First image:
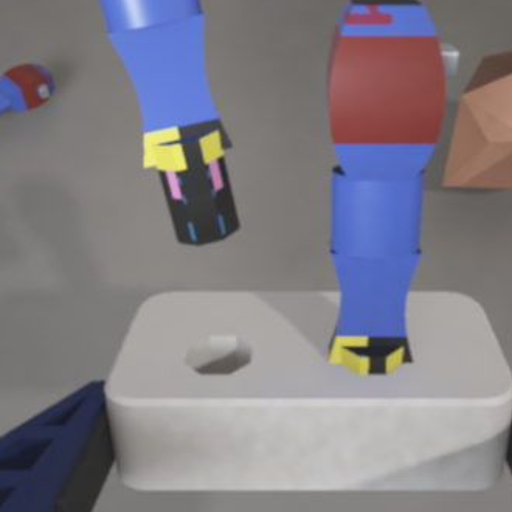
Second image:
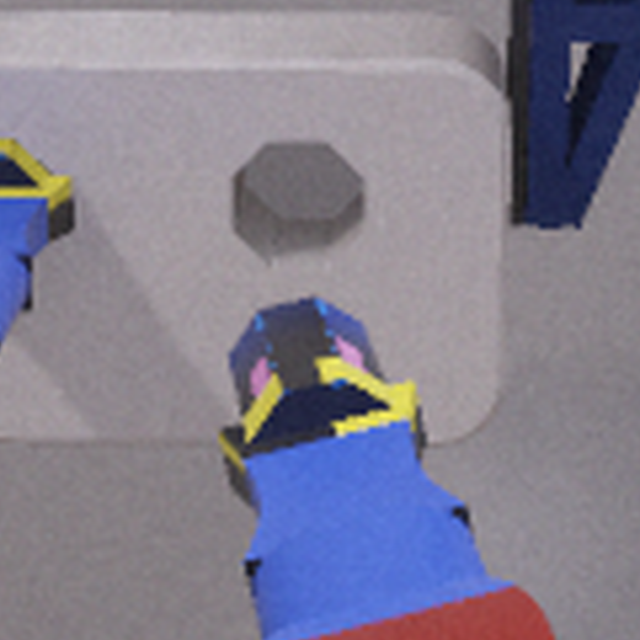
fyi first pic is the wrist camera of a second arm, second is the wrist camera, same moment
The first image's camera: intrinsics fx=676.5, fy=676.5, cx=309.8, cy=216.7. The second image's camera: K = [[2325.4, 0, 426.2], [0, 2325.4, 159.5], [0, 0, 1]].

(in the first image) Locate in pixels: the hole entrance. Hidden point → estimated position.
(219, 354)

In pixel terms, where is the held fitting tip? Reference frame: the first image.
(208, 231)

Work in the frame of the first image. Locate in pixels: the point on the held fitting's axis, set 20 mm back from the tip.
(178, 110)

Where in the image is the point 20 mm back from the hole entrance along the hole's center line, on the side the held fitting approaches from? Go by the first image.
(211, 244)

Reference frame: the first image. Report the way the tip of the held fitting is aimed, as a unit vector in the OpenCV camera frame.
[0.17, 0.91, 0.39]

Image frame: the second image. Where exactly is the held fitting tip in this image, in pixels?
(300, 362)

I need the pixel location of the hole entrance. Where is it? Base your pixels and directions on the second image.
(297, 205)

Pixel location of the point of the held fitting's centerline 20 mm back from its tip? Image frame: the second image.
(335, 477)

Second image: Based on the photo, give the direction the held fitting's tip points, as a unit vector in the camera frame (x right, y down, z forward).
[-0.16, -0.28, 0.94]

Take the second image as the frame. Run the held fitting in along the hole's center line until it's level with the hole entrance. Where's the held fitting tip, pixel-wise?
(314, 276)

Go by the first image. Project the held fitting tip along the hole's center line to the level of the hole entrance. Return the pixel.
(215, 334)

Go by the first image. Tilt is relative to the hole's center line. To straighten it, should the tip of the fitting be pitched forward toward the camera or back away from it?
The tip should be pitched back away from the camera.

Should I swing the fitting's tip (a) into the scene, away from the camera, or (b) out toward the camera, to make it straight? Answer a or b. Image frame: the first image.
a

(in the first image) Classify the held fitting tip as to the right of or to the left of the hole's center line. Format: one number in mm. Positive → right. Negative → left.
-0.3

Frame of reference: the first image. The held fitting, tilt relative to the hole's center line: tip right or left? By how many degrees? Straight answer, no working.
right, 10 degrees

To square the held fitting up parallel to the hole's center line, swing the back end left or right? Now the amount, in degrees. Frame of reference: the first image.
right, 10 degrees

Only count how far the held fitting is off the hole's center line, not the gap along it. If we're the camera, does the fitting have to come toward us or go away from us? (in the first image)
toward us

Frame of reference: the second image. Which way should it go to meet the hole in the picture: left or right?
Left

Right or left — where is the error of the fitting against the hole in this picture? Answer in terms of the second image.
Right
